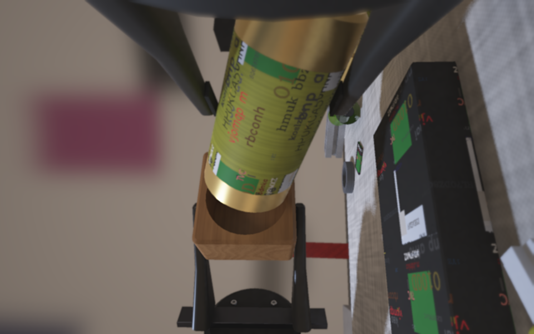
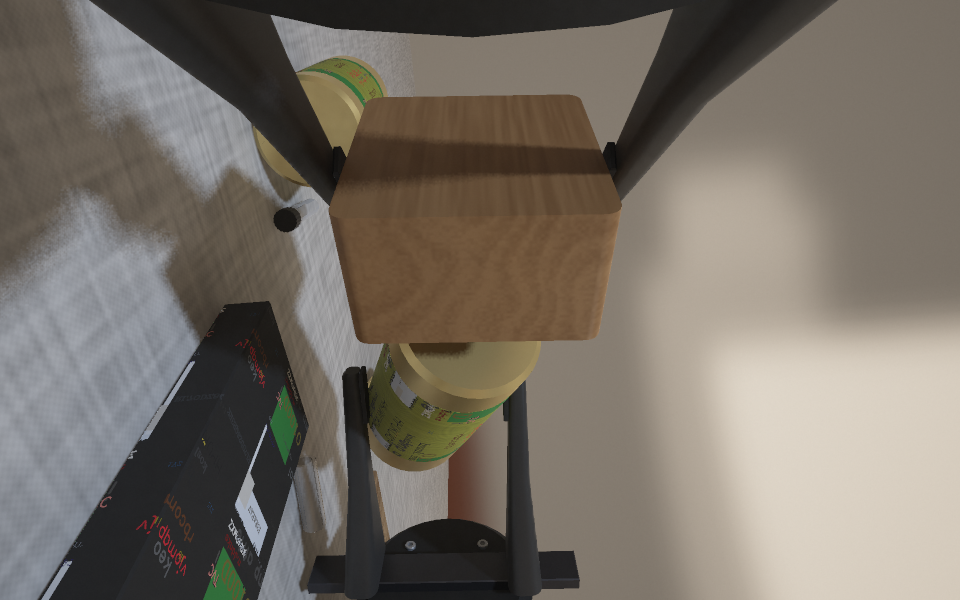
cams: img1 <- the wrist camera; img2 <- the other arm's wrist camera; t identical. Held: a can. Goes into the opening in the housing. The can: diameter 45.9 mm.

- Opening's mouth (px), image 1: (246, 194)
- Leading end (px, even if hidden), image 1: (246, 181)
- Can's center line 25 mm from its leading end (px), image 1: (258, 146)
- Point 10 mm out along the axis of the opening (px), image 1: (245, 187)
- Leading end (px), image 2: (472, 323)
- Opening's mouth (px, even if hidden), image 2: (474, 271)
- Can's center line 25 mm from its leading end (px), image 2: (452, 356)
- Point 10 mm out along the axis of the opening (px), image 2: (475, 298)
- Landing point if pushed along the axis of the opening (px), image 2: (471, 274)
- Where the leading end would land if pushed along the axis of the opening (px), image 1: (248, 196)
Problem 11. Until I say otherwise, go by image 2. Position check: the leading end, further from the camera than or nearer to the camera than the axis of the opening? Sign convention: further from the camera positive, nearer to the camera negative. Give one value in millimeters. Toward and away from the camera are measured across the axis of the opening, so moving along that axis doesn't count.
-1
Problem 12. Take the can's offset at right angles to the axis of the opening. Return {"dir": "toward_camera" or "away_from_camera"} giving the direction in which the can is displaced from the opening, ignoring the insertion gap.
{"dir": "toward_camera"}
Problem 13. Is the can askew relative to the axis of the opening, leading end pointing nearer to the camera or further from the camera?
Nearer
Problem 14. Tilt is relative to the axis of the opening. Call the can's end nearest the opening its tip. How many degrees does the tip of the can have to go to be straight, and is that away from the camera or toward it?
19°, away from the camera
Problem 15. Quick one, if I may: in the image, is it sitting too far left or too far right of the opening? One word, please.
left
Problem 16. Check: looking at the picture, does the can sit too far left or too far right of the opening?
Too far left
